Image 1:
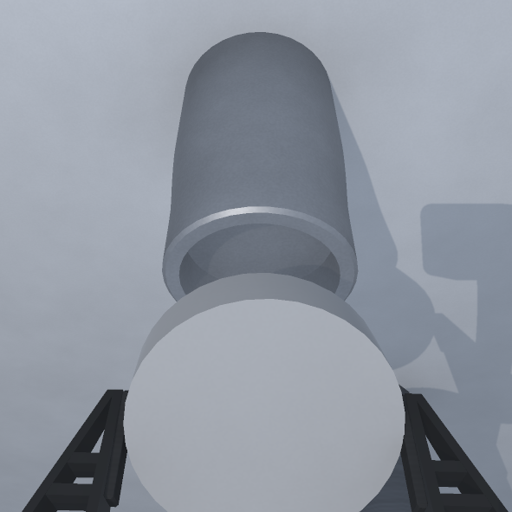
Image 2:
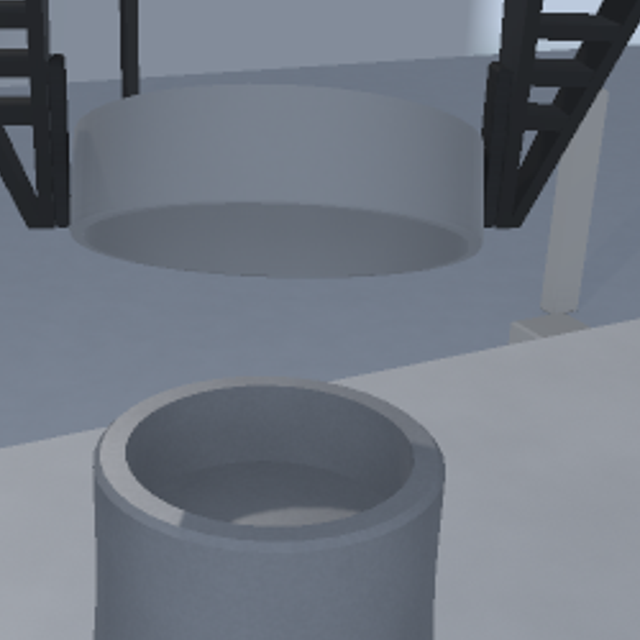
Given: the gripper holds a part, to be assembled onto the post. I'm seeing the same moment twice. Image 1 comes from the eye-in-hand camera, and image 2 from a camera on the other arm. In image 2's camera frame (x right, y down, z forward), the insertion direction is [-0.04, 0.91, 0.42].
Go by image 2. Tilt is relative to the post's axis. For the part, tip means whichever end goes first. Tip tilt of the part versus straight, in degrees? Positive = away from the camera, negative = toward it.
-30°
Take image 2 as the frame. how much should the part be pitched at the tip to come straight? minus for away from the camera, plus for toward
-30°
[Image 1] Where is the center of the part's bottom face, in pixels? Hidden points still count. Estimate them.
(259, 389)
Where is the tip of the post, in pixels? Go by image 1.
(258, 279)
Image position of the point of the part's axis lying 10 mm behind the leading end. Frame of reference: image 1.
(262, 416)
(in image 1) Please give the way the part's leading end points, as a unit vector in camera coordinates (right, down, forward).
[0.01, -0.24, 0.97]
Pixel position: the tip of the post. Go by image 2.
(270, 448)
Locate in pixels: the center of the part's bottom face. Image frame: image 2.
(277, 246)
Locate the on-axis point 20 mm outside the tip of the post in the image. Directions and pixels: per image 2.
(274, 326)
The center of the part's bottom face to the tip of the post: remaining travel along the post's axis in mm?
32.2 mm
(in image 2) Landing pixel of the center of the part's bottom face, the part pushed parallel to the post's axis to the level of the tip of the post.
(270, 447)
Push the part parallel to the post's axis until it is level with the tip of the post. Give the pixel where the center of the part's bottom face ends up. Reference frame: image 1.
(258, 279)
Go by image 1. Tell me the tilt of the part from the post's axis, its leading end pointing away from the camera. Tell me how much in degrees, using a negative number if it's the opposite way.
29
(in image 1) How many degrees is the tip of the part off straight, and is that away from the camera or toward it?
29°, away from the camera
